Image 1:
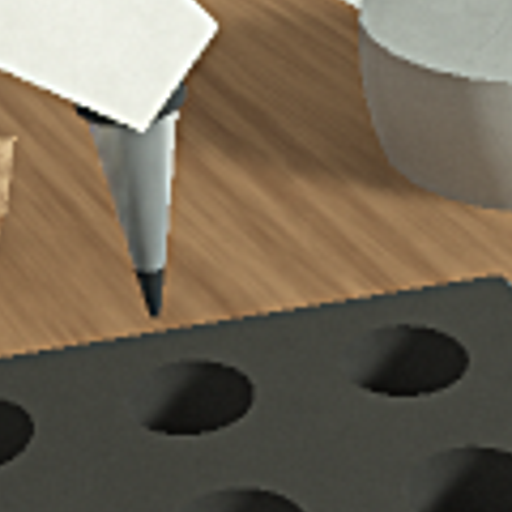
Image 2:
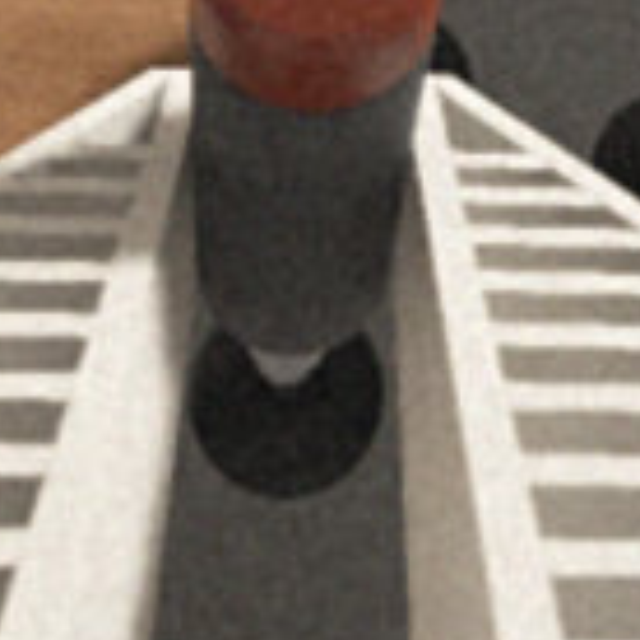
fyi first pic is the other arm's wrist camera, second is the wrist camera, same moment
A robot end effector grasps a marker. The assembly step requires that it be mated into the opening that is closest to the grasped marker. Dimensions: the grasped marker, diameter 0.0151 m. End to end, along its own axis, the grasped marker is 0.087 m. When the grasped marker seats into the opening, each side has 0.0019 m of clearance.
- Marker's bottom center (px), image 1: (155, 315)
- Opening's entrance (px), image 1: (189, 396)
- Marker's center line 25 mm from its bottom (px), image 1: (137, 159)
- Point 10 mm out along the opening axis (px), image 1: (184, 336)
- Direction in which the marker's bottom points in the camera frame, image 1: [0.10, 0.94, 0.33]
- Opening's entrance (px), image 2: (286, 391)
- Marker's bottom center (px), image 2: (283, 385)
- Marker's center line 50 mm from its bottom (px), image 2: (300, 173)
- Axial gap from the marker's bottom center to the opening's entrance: 14.7 mm
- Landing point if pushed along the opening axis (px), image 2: (281, 438)
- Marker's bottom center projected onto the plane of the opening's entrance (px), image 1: (162, 405)
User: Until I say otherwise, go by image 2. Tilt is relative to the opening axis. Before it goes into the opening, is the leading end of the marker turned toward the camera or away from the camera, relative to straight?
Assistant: away
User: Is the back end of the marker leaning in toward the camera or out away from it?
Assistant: toward
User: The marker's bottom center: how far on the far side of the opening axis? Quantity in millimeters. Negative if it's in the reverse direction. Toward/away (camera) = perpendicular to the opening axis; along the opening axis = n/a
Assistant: -4.2
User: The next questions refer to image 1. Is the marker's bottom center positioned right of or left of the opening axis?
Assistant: Left
